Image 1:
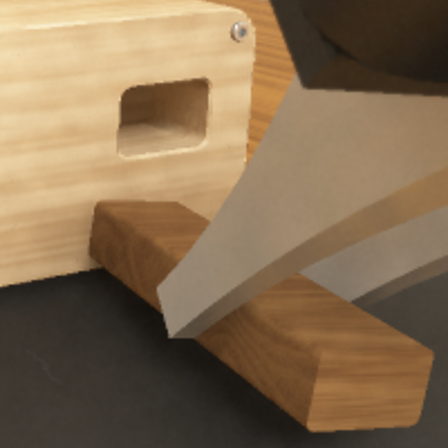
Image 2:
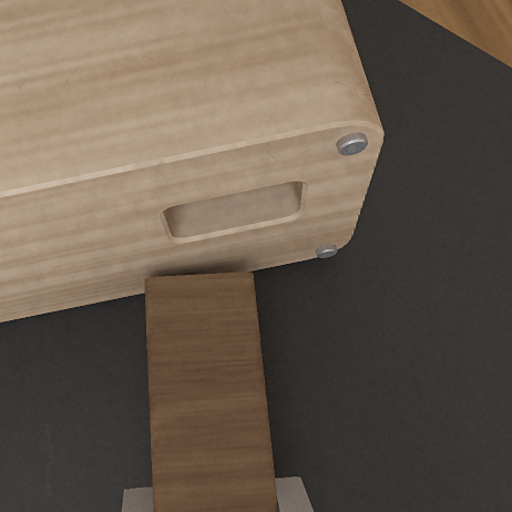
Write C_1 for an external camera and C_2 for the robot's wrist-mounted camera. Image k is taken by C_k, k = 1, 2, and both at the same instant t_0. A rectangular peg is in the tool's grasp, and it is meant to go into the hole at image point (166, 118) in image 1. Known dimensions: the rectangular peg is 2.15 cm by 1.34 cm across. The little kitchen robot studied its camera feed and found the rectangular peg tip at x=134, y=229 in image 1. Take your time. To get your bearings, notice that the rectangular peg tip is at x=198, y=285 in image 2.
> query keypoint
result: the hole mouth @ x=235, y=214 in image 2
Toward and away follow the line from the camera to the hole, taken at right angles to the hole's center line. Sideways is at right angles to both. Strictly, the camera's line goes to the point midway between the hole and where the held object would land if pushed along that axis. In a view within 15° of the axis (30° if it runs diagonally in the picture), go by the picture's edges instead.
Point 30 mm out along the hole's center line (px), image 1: x=255, y=155
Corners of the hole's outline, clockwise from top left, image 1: x=122, y=90, x=211, y=79, x=207, y=145, x=119, y=159
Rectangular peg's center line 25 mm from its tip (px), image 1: x=193, y=269
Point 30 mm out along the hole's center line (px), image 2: x=273, y=387
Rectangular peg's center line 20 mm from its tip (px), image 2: x=205, y=384
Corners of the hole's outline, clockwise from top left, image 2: x=161, y=210, x=304, y=180, x=300, y=217, x=174, y=243
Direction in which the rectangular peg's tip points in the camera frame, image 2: [-0.07, -0.92, 0.38]
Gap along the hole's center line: 3.8 mm
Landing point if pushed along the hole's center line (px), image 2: x=195, y=268
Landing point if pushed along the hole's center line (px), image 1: x=125, y=224

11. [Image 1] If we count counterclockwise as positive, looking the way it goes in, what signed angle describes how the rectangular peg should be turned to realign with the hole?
8°

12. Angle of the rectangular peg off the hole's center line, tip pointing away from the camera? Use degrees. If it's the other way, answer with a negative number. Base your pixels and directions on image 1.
6
